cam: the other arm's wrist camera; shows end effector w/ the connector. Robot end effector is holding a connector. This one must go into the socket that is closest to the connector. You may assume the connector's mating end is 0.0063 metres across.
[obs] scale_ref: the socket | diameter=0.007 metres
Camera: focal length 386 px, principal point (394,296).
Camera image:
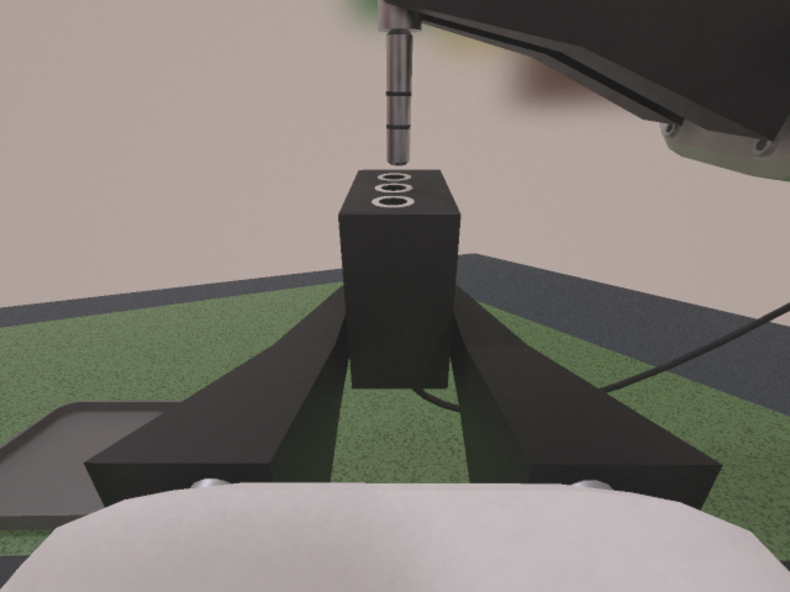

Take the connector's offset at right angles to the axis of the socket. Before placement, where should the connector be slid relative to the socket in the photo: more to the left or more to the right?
It should be slid more to the left.
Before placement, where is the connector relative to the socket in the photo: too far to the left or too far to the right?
It's too far to the right.
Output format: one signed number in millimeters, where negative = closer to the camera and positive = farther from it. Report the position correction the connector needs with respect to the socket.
-3
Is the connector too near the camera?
No
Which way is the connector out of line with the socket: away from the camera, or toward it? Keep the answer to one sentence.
It is out of line away from the camera.
